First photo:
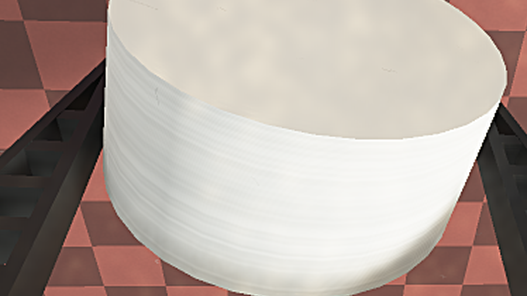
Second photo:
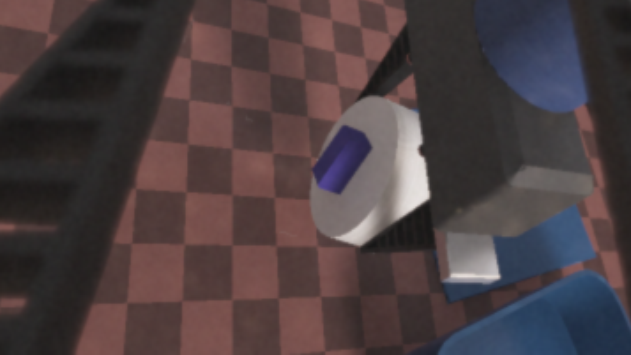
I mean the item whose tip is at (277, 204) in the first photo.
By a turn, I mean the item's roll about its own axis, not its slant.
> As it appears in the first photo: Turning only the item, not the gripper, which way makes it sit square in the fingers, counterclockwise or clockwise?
counterclockwise
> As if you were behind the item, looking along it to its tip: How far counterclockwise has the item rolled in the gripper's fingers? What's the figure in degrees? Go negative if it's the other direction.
-31
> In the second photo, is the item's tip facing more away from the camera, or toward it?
toward
